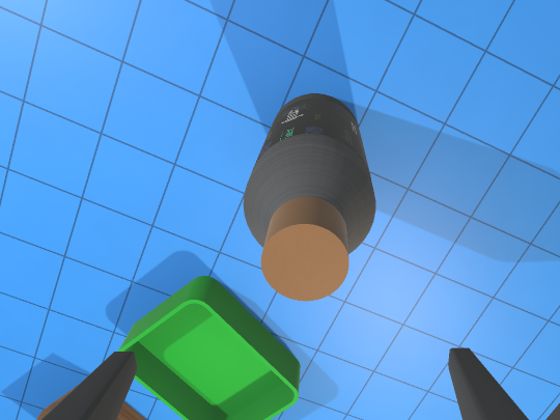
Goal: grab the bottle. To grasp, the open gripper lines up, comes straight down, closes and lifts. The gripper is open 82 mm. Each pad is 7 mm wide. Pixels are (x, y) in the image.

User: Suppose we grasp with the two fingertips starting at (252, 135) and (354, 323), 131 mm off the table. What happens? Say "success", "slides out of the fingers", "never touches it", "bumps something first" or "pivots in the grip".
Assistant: success
